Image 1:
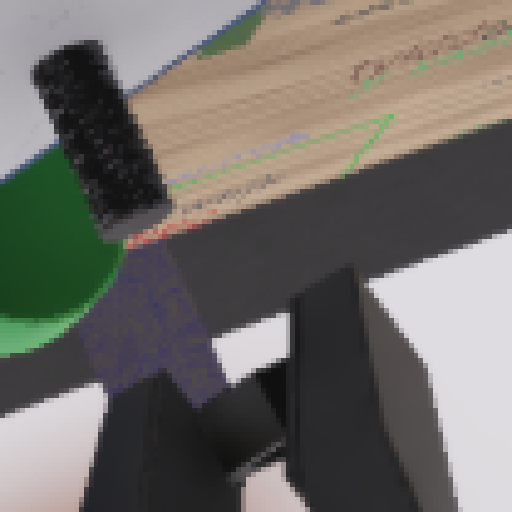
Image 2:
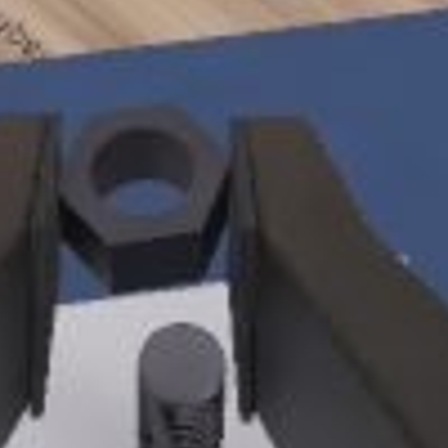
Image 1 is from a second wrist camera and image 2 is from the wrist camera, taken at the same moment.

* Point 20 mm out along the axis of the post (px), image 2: [189, 180]
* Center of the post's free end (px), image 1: [140, 223]
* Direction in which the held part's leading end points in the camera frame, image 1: [-0.48, -0.85, 0.24]
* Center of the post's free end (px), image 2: [182, 361]
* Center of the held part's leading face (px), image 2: [146, 223]
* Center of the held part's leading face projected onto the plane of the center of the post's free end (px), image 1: [175, 207]
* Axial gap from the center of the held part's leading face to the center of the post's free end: 13.7 mm
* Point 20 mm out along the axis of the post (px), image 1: [256, 481]
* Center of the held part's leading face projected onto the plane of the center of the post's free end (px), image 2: [144, 344]
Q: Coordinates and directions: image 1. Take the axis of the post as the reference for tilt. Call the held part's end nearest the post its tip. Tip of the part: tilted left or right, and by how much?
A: Left by 4°
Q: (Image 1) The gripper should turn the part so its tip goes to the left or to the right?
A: So the tip goes to the right.
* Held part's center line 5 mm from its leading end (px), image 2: [142, 172]
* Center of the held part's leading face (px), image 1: [255, 382]
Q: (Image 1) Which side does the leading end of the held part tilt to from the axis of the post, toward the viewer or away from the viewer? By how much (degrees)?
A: Toward, 2°
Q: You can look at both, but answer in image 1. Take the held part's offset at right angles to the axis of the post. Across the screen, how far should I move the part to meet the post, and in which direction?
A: 2.8 mm to the left
